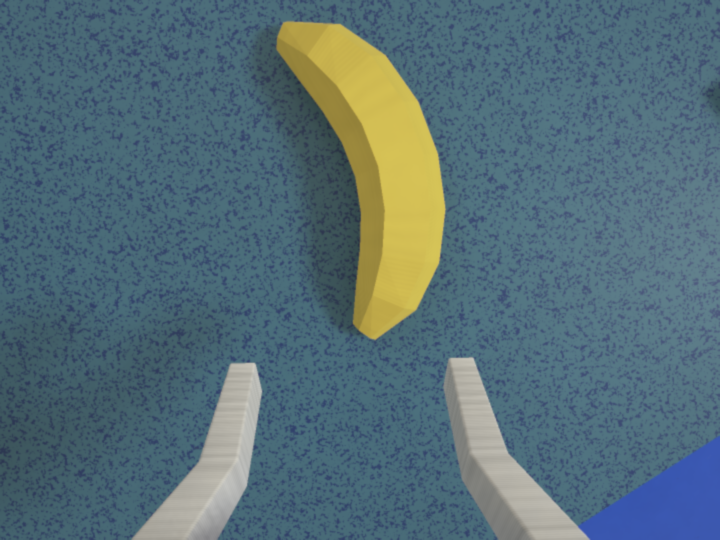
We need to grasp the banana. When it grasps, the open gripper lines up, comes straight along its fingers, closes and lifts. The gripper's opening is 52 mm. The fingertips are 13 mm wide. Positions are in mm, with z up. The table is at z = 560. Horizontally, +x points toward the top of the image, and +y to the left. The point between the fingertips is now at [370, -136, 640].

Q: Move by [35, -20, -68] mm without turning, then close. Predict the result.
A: It's held firmly, and lifts cleanly.

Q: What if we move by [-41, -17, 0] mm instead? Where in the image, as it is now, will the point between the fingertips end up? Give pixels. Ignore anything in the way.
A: [410, 515]

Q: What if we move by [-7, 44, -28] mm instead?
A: [222, 371]

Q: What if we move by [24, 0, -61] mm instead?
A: [351, 269]

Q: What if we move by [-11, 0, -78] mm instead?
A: [351, 346]
